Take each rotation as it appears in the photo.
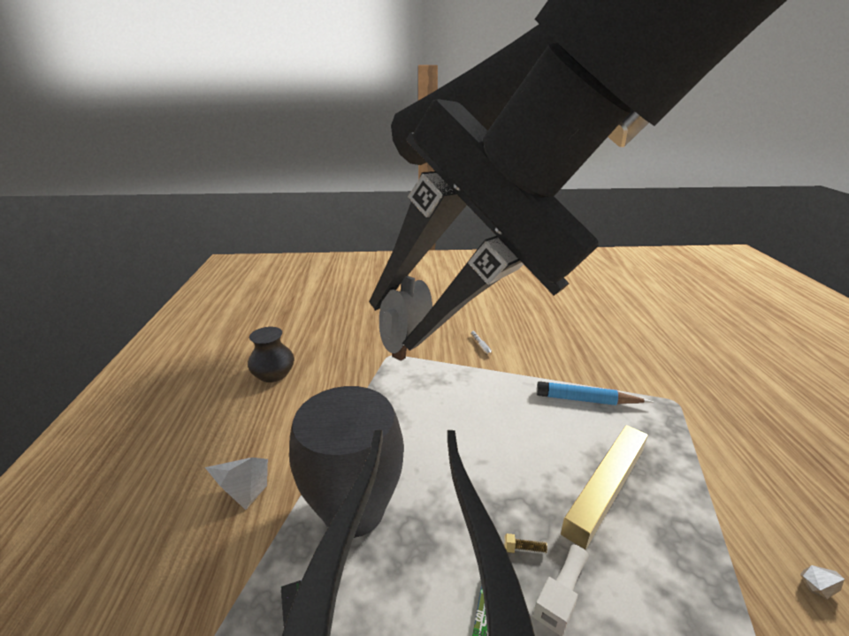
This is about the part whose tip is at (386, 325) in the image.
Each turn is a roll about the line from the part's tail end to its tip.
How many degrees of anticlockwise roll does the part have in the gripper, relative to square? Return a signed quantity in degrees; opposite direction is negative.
31
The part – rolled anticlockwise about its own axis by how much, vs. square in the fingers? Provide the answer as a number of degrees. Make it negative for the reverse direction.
31
